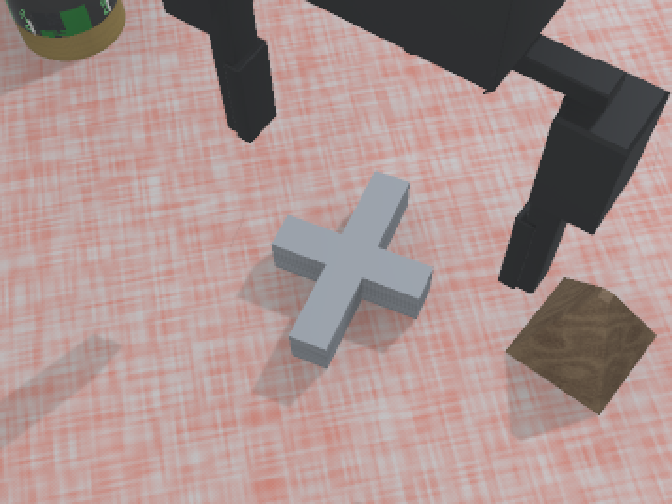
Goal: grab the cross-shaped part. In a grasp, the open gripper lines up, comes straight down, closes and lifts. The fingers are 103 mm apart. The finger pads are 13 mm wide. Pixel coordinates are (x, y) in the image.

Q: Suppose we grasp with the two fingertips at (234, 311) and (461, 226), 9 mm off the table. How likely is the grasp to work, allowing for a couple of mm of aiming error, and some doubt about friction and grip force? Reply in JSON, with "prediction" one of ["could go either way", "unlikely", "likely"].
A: {"prediction": "likely"}
